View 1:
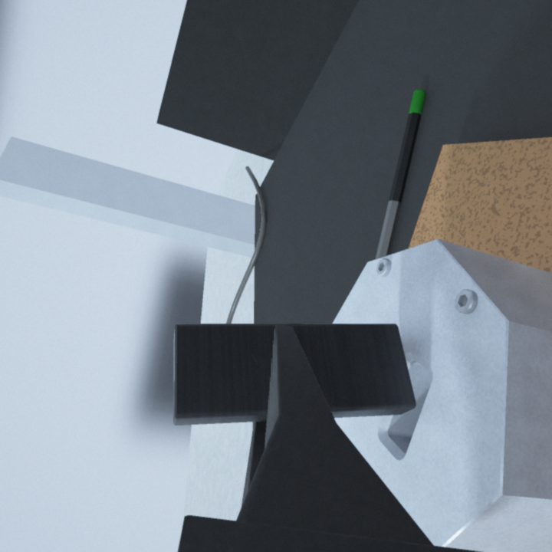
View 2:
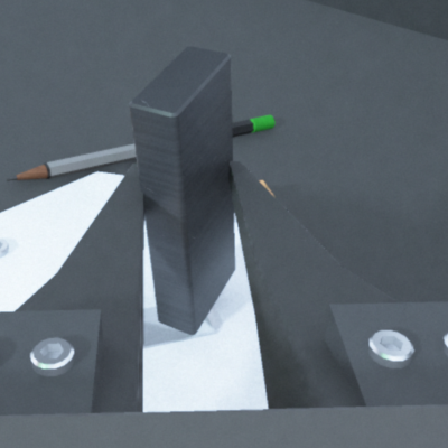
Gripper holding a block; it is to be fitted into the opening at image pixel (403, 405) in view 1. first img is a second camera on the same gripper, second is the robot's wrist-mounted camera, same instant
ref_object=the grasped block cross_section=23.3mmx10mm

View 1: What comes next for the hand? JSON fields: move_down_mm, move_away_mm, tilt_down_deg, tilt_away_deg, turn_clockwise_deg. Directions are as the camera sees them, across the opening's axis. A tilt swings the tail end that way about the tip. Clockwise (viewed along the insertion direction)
{"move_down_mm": 9.5, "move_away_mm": 1.5, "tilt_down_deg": -10, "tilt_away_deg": -7, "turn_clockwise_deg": 41}

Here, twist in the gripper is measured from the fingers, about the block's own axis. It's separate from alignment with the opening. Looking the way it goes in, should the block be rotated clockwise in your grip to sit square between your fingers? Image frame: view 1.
No

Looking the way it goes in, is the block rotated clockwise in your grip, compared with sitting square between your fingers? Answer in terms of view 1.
Yes
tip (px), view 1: x=399, y=368
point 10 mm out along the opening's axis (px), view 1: x=372, y=400
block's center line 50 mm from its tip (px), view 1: x=217, y=372
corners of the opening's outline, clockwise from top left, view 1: x=406, y=357, x=429, y=373, x=400, y=454, x=380, y=433
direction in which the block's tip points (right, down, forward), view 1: [0.98, 0.02, 0.22]
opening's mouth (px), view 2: x=162, y=318
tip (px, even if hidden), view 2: x=198, y=294
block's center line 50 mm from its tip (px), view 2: x=185, y=124
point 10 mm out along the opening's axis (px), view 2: x=168, y=289
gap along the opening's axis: 3.8 mm
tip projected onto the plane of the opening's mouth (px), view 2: x=195, y=304
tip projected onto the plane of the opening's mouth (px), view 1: x=410, y=370
